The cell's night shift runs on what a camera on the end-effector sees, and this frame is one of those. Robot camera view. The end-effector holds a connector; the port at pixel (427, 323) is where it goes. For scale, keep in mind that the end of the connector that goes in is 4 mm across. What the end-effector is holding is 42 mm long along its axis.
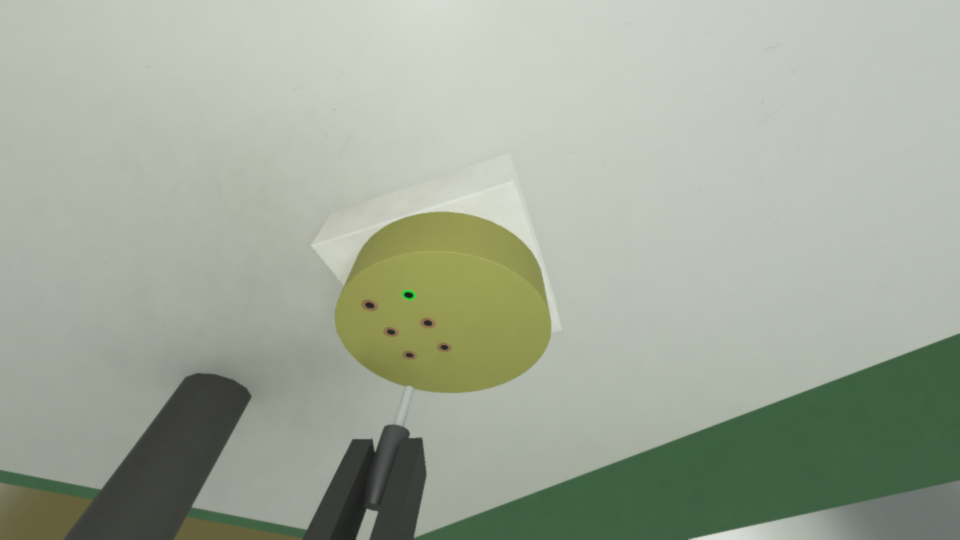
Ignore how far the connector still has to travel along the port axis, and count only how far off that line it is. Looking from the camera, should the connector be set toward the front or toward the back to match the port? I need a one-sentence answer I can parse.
It should be set toward the back.

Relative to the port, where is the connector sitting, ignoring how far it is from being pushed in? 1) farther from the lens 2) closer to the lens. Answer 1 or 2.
2

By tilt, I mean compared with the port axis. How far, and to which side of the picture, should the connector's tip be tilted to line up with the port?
6° to the left

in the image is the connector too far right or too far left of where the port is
too far left

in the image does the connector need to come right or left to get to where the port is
right

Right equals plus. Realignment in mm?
3.1 mm
